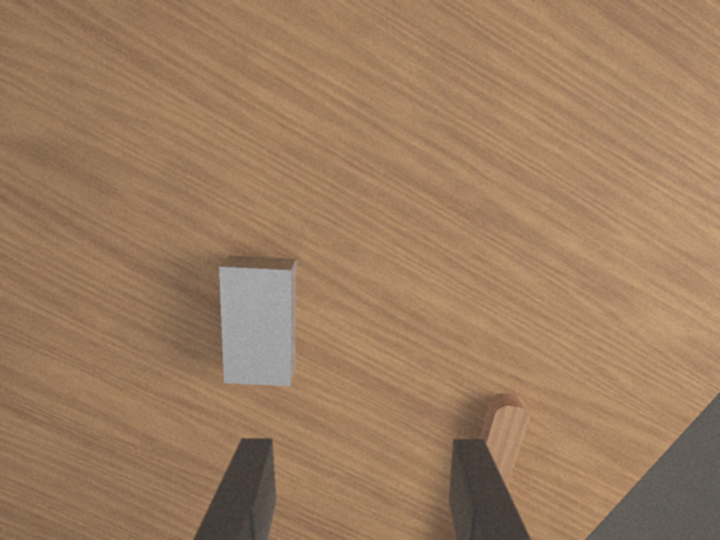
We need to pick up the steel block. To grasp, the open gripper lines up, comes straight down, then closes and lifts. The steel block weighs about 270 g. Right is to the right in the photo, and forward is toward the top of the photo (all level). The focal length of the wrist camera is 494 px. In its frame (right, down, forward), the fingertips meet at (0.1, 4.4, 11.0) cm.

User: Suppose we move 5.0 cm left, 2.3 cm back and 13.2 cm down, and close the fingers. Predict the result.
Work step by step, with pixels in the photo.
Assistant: Open fingertips: (221, 320) and (300, 320)
Their height above the table: 0.8 cm
Way in: clear.
The fingers overlap it by 1.0 cm from their tips.
Width at the pads: 3.3 cm
Once gripped, the pads press on it head-on.
Weight: about 270 g
Center of mass: (260, 321), 0.1 cm horizontally from the middle of where it's gripped
The pads can hold that.
Answer: It's held firmly, and lifts cleanly.

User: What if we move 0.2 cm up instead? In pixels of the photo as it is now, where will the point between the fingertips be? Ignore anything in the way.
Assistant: (362, 476)

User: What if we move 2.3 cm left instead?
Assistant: (257, 469)

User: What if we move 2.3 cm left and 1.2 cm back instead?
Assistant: (263, 512)

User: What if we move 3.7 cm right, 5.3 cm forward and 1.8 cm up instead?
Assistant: (604, 265)

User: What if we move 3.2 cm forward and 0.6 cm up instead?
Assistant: (362, 352)
